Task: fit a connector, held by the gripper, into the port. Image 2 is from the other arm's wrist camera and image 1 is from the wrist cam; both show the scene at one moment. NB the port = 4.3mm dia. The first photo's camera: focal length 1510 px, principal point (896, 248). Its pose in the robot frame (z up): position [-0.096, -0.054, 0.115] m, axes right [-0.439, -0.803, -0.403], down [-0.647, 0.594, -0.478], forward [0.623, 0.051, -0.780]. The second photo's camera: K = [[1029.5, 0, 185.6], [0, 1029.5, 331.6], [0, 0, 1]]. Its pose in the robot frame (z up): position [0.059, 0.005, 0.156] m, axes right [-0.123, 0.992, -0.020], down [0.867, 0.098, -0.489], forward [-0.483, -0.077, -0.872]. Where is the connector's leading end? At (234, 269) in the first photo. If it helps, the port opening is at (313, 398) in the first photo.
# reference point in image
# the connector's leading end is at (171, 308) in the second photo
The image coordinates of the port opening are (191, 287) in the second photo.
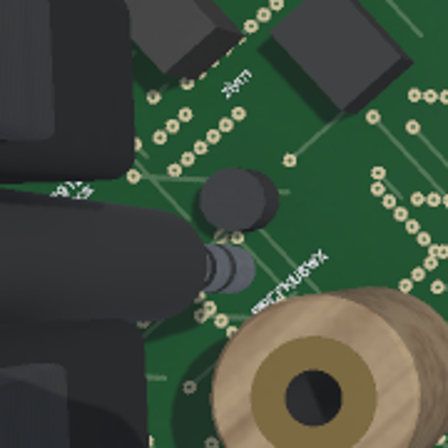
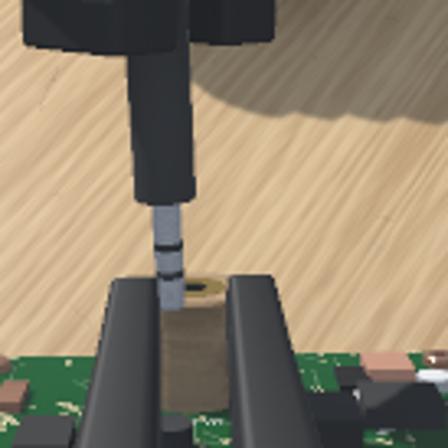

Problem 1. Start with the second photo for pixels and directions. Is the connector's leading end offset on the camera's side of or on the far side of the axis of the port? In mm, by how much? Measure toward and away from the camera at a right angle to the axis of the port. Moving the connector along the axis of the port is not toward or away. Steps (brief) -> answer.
The second photo: tip at (171, 308), port at (191, 287)
The first photo: tip at (234, 269), port at (313, 398)
Let g be the gap along the axis, d the offset away from the second photo's camera, and s the offset to the right in the second photo
s ≈ -2.6 mm
In the second photo it looks -2.5 mm out along the axis: 0.96 g + 0.29 d = -2.5
In the first photo it looks -11.0 mm across the axis (down is positive): 0.91 d + 0.41 s = -11.0
Solving: g = 0.7 mm, d = -10.9 mm
=> 10.9 mm to the camera's side
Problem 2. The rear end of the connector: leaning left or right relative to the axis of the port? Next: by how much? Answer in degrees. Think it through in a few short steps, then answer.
Tip at (171, 308)
20 mm back along its center line: (162, 148)
If it were straight, that would be at (168, 146)
The difference has a component of 5.3 px left
At about 8.51 px/mm, that's 5.3 / 8.51 = 0.6 mm
Its rear end leans asin(0.6 / 20) = 2° that way, so its tip points right
=> 2° left
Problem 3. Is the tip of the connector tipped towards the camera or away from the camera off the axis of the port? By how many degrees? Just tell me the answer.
2° away
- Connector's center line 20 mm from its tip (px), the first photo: (106, 262)
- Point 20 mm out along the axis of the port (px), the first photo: (206, 435)
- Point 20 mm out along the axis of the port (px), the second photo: (189, 137)
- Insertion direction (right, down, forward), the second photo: [0.02, 0.94, 0.33]
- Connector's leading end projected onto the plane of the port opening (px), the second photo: (171, 313)
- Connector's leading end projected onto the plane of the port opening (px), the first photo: (237, 269)
